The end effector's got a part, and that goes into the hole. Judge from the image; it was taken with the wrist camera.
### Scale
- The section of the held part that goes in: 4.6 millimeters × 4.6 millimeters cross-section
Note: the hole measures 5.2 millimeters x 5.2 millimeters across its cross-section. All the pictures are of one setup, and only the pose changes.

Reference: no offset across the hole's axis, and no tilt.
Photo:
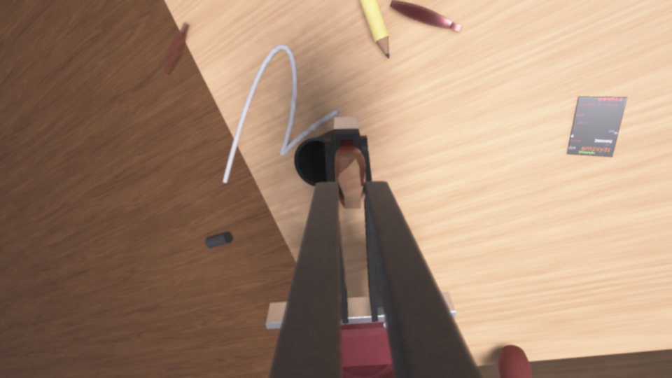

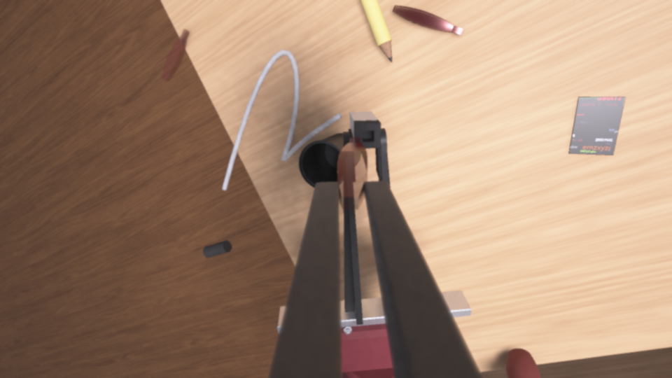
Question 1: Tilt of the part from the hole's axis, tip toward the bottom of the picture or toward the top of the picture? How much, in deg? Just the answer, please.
up, 4 deg
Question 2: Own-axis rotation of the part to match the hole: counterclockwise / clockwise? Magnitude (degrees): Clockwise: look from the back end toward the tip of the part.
0 deg
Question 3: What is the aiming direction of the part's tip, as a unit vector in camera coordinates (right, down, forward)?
[0.07, -0.42, 0.90]

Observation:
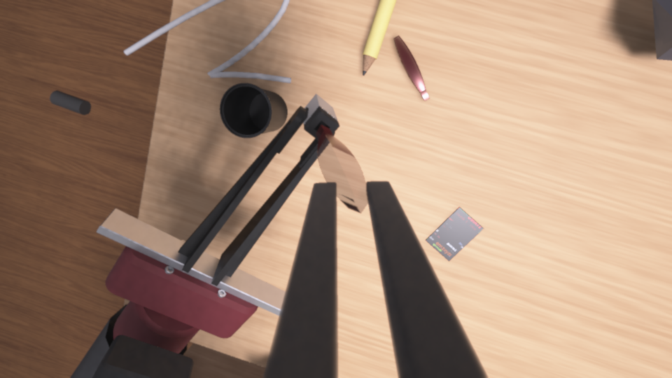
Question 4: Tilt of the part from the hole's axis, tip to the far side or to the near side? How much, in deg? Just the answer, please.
near side, 5 deg
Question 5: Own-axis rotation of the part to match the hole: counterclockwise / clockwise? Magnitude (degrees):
clockwise, 10 deg
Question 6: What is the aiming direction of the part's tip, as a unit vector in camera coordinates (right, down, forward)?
[-0.21, -0.50, 0.84]
